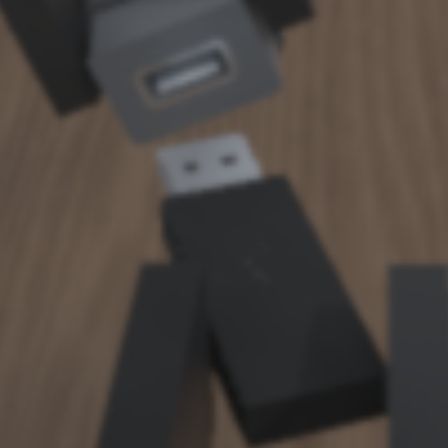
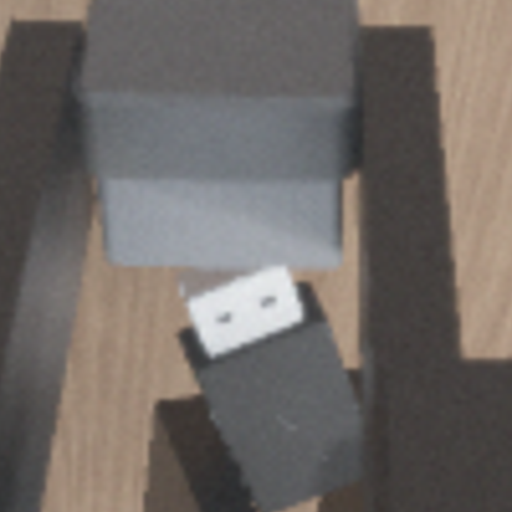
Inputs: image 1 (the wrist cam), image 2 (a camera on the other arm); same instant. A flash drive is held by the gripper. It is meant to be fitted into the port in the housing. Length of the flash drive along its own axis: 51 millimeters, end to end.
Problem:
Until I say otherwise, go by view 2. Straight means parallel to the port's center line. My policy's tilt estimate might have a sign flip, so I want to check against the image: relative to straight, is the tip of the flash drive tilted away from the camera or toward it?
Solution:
The tip is tilted toward the camera.
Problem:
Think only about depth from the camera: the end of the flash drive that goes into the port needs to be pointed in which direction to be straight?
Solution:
Away from the camera
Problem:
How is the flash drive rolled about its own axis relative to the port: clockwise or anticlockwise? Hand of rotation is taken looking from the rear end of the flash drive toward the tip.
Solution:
Clockwise
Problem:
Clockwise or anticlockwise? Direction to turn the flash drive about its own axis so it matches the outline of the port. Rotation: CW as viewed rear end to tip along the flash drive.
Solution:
Anticlockwise
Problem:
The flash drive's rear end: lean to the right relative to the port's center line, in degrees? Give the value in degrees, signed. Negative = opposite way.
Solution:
11
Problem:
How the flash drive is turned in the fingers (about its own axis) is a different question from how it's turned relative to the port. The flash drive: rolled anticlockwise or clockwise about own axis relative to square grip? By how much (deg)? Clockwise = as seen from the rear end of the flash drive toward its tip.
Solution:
1° clockwise
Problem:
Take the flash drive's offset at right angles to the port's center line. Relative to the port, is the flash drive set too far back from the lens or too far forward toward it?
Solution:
Too far back from the lens, 5 mm.
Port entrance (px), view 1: (186, 75)
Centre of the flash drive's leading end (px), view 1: (200, 153)
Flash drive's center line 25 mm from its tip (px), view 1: (251, 267)
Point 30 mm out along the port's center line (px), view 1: (190, 193)
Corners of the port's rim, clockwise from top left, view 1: (139, 77), (218, 45), (232, 73), (154, 103)
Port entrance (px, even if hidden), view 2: (226, 212)
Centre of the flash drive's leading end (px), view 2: (228, 268)
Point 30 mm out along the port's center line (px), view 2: (233, 389)
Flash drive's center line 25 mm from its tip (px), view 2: (273, 380)
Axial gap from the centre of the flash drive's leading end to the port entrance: 14 mm
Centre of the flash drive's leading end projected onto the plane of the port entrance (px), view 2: (225, 181)
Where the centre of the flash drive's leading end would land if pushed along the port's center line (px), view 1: (197, 101)
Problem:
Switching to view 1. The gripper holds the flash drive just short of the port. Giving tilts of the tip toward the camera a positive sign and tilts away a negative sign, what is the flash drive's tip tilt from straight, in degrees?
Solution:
+3°
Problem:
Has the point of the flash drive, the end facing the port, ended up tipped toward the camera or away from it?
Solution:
Toward the camera
